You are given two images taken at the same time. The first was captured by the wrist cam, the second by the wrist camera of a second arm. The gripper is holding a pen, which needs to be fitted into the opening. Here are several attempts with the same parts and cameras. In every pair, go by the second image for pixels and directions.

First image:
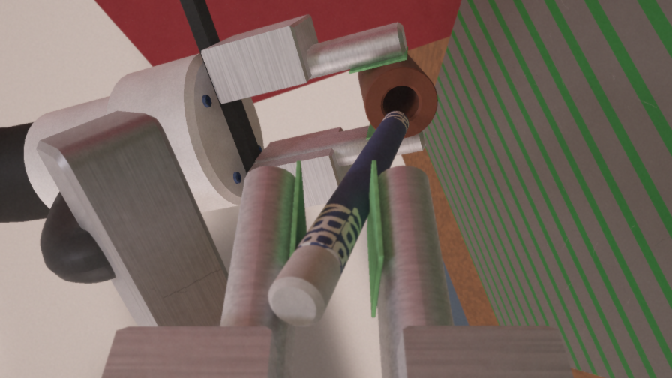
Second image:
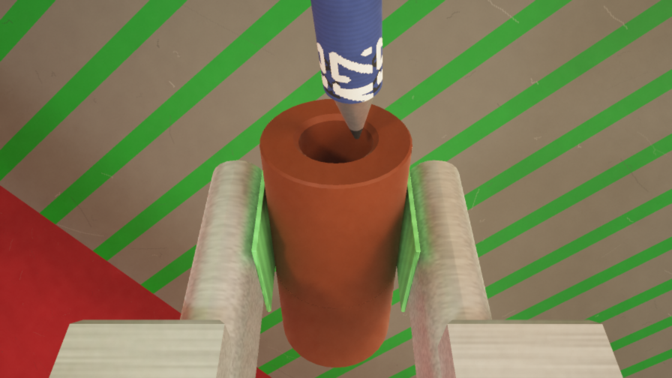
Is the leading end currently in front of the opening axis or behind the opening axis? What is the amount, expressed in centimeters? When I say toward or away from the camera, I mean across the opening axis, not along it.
in front, 0.09 cm
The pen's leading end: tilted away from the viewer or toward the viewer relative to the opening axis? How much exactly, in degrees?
away, 14 deg
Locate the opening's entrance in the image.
(335, 136)
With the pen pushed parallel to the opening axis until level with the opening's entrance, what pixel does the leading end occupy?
(356, 140)
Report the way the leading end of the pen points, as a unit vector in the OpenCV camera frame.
[0.09, 0.56, 0.82]

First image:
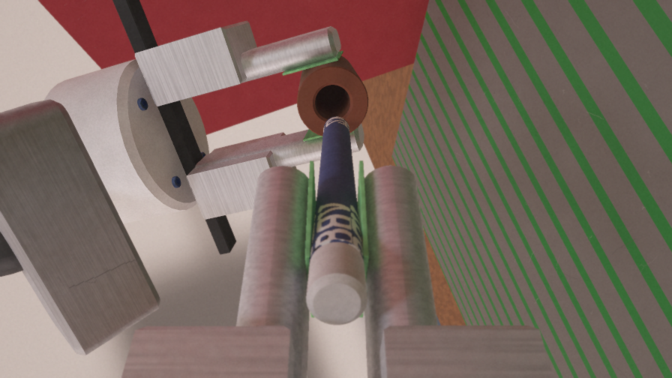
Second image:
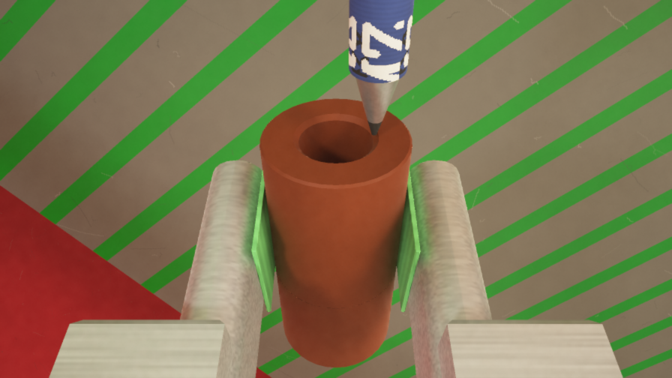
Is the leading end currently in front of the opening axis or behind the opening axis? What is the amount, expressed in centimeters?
in front, 0.01 cm
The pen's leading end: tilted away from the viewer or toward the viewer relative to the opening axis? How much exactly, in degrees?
away, 3 deg
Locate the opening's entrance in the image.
(335, 136)
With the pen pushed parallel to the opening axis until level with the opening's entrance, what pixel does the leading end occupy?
(373, 138)
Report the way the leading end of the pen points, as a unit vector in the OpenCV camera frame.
[0.01, 0.72, 0.69]

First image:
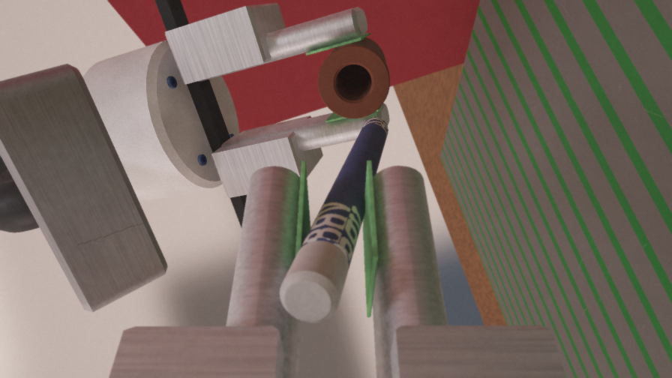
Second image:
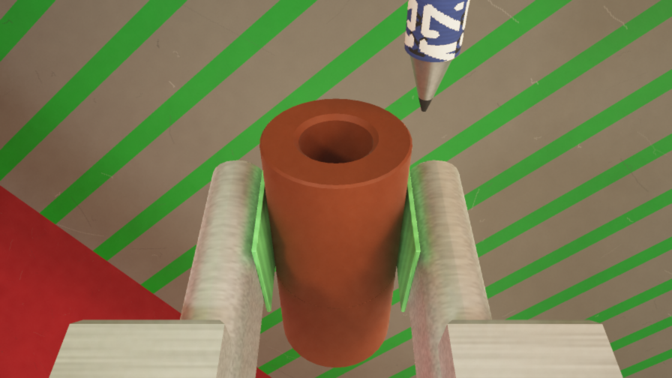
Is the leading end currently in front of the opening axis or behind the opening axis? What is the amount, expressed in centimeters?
behind, 0.72 cm
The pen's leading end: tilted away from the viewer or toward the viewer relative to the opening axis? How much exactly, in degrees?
away, 6 deg
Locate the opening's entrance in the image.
(335, 136)
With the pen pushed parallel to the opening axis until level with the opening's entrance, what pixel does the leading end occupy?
(422, 119)
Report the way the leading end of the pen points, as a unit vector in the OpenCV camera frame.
[0.03, 0.68, 0.73]

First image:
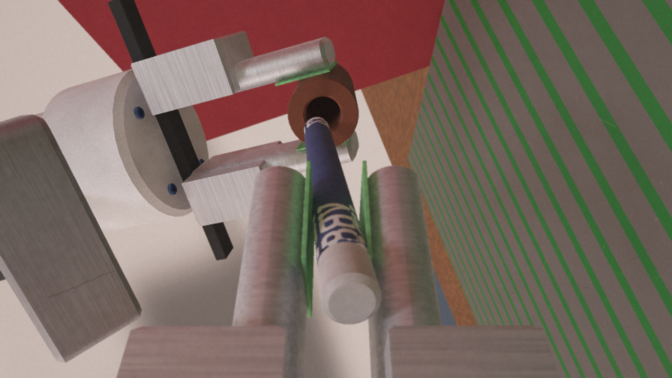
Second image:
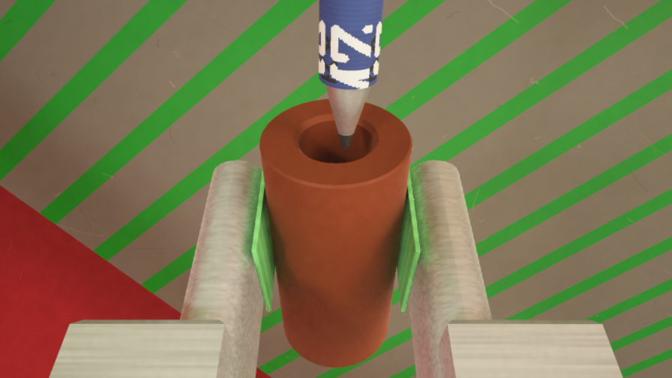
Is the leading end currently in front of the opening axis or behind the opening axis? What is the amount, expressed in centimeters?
in front, 0.35 cm
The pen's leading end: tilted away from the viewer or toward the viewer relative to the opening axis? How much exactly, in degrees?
toward, 5 deg
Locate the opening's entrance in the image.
(335, 136)
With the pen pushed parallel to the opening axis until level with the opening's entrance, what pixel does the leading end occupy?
(345, 149)
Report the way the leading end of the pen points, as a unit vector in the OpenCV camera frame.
[-0.02, 0.80, 0.59]

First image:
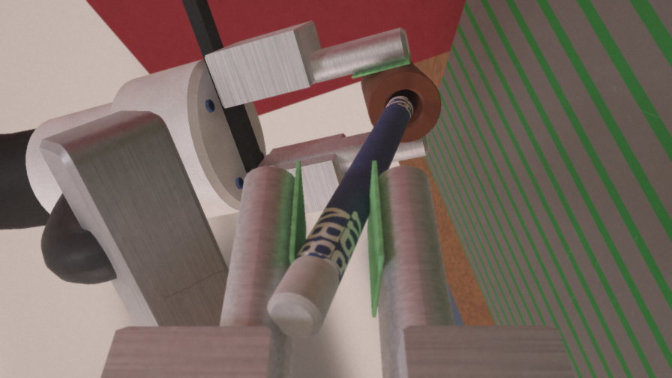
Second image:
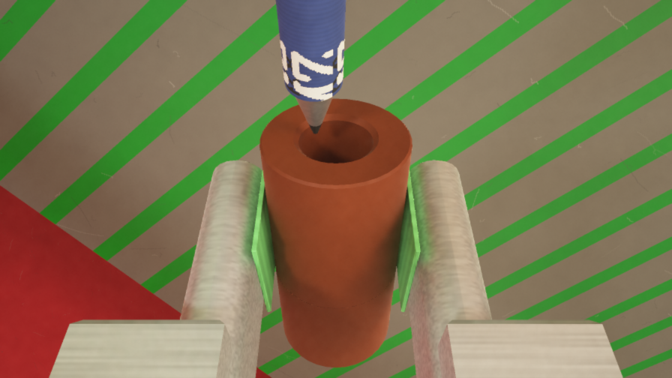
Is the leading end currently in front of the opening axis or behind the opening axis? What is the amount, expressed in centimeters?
behind, 0.11 cm
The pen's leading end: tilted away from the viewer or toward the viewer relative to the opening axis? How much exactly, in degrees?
away, 17 deg
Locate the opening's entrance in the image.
(335, 136)
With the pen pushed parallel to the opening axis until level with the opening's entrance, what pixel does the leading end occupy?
(315, 133)
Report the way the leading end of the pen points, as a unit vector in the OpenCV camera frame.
[-0.02, 0.53, 0.85]
